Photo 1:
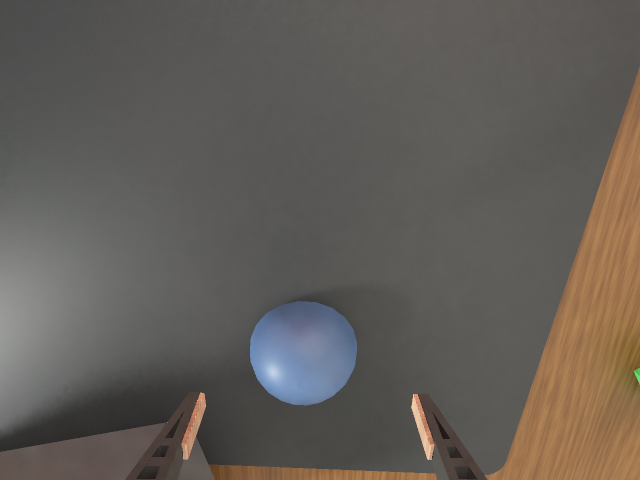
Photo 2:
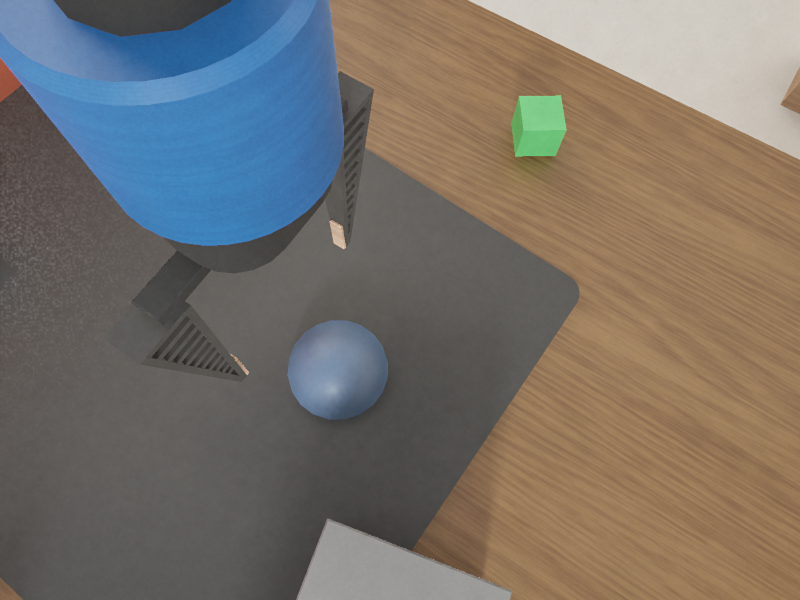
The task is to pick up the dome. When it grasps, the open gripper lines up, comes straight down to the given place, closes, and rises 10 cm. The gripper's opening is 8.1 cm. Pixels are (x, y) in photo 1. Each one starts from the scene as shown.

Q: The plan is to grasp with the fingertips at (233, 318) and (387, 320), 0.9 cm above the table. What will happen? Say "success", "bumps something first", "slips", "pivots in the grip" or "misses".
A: slips

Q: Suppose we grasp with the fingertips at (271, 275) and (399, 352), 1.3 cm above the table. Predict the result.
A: The fingers miss it, and close on air.
